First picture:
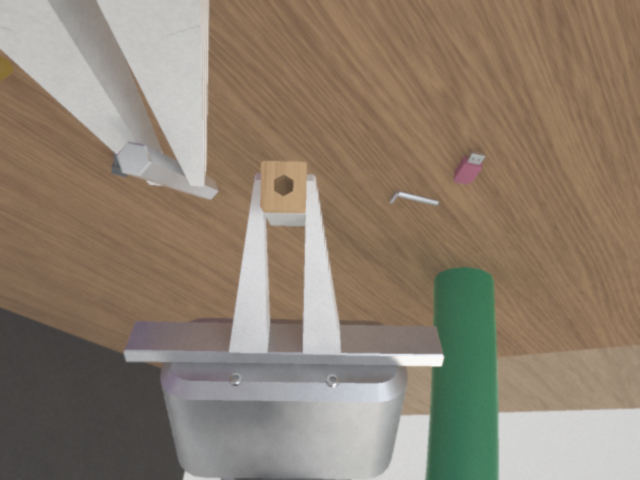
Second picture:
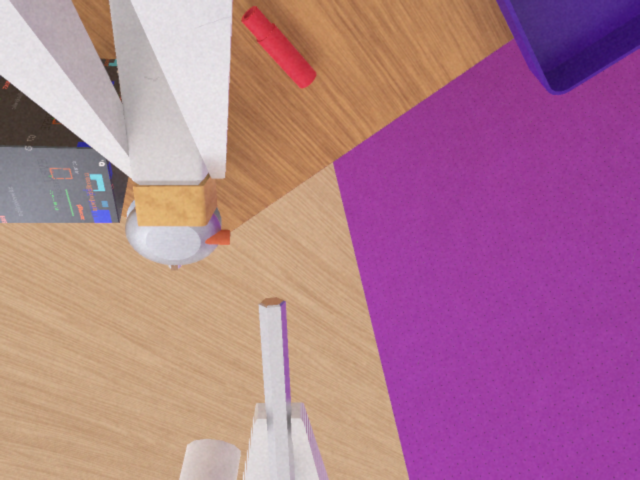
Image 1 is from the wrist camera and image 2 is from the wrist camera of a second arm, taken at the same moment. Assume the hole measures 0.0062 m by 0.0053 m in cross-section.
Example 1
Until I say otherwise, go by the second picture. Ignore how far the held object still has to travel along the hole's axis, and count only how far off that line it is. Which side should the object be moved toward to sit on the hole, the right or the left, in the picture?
left
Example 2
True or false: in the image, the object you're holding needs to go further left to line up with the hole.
True
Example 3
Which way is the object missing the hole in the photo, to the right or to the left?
It's missing it to the right.
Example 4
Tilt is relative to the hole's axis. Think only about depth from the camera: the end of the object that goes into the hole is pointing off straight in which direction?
Away from the camera
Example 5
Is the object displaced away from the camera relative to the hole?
No
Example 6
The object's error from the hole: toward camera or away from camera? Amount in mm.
Toward camera, 7 mm.
